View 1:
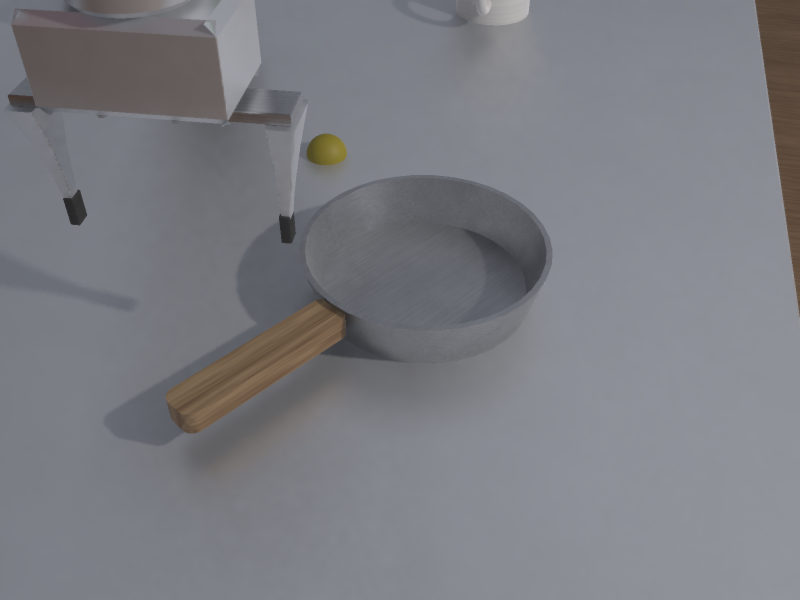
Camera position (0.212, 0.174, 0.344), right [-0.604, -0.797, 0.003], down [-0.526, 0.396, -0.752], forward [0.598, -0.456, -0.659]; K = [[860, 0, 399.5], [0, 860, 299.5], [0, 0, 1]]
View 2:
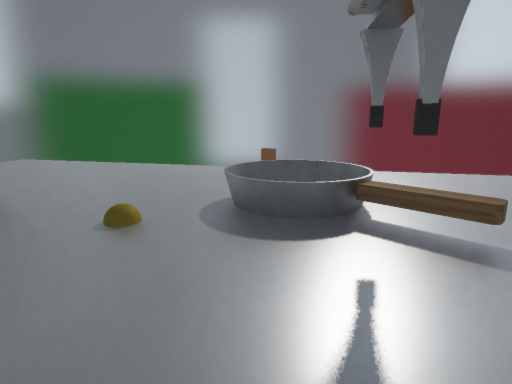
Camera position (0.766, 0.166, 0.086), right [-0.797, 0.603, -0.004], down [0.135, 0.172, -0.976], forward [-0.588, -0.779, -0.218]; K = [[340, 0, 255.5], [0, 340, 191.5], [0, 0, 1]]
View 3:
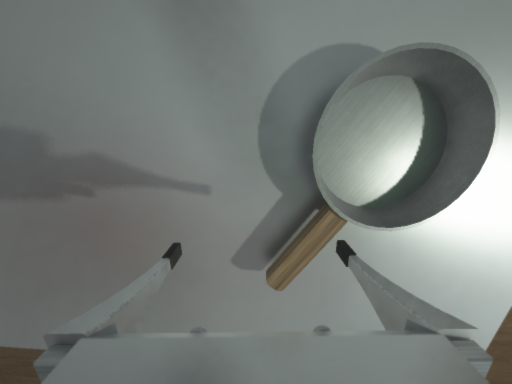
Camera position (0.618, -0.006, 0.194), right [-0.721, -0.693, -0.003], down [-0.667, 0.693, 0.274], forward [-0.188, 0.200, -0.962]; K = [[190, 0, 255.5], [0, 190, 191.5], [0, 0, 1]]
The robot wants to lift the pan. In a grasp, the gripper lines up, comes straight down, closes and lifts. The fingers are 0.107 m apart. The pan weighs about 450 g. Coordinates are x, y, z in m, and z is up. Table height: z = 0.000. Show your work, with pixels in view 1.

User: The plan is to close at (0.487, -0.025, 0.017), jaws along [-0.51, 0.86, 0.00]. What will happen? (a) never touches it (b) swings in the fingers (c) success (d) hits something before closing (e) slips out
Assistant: Open fingertips: (344, 409) and (421, 283)
Their height above the table: 0.017 m
Way in: clear.
The fingers overlap it by 0.017 m from their tips.
Width at the pads: 0.008 m
Once gripped, the pads press on it about 15° from head-on.
Weight: about 450 g
Center of mass: (415, 279), 0.063 m horizontally from the middle of where it's gripped
That's more twist than the pads can resist.
Answer: b
